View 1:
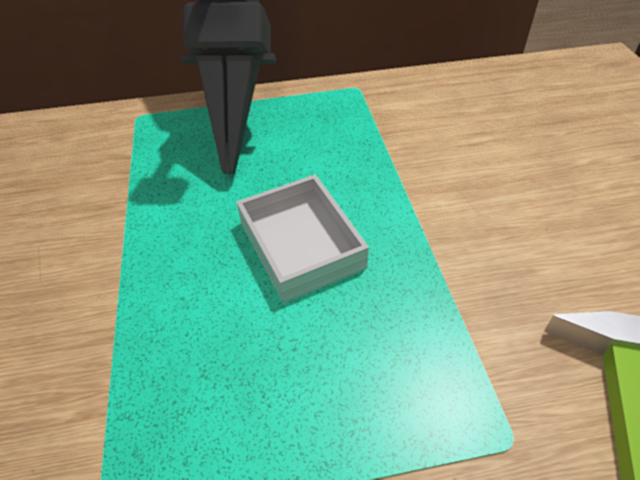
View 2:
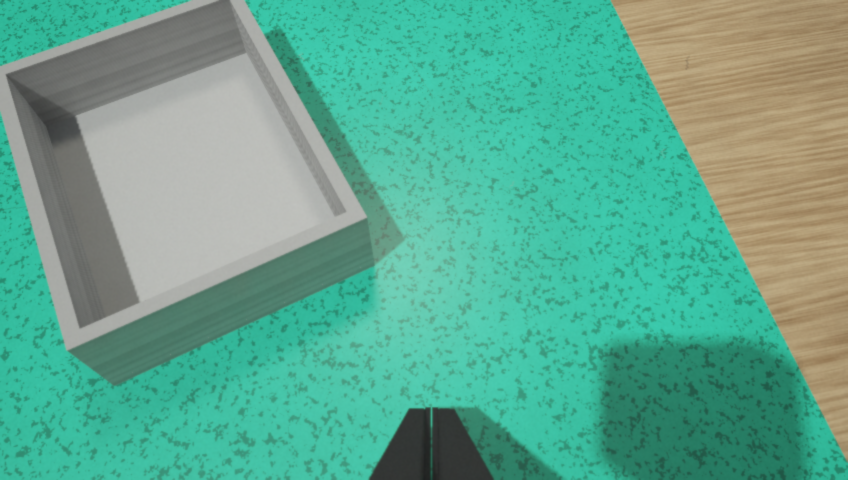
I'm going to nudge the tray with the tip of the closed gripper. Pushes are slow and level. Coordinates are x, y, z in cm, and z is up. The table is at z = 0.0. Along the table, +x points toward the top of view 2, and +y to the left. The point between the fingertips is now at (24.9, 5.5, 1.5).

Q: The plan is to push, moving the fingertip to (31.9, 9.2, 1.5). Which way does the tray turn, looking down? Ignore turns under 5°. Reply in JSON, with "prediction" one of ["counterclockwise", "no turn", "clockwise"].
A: {"prediction": "counterclockwise"}
